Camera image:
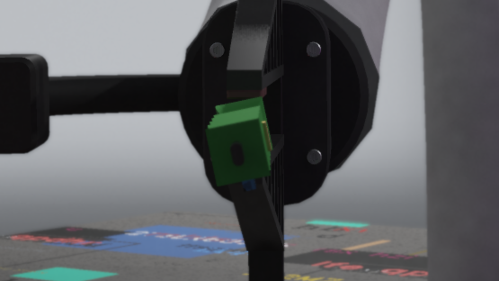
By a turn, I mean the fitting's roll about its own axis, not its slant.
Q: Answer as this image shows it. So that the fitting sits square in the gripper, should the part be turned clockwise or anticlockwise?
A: clockwise

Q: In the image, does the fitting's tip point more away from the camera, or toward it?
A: toward

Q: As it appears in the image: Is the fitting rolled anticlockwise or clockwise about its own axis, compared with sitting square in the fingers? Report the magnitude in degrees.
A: 11° anticlockwise

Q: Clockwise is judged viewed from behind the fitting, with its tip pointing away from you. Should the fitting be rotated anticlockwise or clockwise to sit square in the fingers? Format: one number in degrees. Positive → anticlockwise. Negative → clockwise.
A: 11
